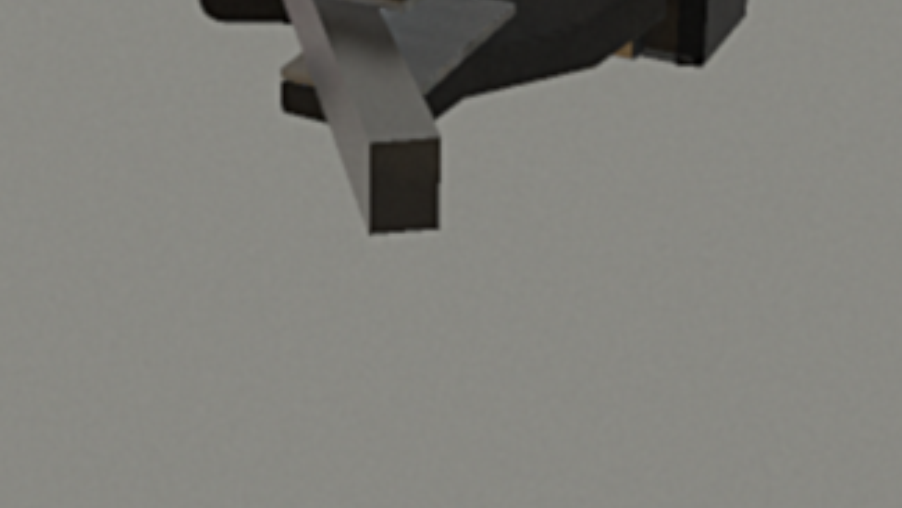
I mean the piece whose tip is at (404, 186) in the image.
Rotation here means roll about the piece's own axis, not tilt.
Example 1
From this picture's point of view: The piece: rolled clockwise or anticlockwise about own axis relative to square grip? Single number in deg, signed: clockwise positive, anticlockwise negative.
2

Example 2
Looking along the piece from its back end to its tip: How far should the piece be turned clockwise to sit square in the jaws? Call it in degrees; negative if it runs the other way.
2

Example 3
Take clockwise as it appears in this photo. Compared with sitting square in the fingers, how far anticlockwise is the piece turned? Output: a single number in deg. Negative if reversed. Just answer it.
-2
